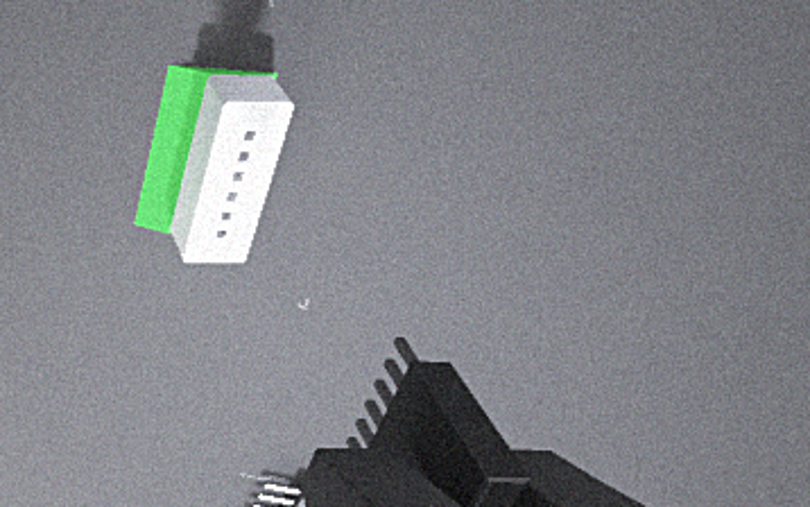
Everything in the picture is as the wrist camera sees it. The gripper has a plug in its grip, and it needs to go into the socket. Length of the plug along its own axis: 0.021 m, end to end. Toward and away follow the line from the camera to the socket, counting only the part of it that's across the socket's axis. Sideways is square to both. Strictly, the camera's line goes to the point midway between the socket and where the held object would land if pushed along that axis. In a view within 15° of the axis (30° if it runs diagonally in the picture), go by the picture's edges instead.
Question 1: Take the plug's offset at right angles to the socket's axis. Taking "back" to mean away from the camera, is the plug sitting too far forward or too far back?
too far back
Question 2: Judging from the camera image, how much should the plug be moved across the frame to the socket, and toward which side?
1.9 mm toward the left
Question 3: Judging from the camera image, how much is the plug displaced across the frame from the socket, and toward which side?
1.9 mm toward the right
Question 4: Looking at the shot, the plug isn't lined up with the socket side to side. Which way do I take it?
Left
